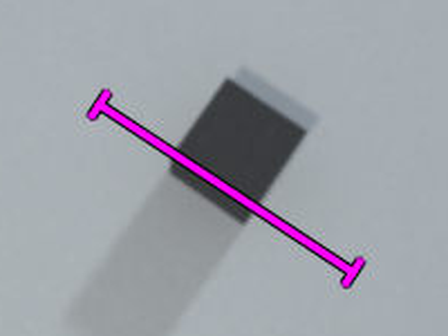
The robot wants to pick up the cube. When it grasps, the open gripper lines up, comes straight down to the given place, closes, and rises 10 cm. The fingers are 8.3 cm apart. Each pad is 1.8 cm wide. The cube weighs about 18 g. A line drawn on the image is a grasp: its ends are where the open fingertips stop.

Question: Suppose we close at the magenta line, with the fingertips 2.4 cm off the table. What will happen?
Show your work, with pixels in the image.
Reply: Open fingertips: [99, 104] and [352, 272]
Way in: clear.
The fingers overlap it by 0.3 cm from their tips.
Width at the pads: 2.7 cm
Once gripped, the pads press on it head-on.
Weight: about 18 g
Center of mass: [235, 152], 1.0 cm horizontally from the middle of where it's gripped
The pads can hold that.
Answer: It's held firmly, and lifts cleanly.
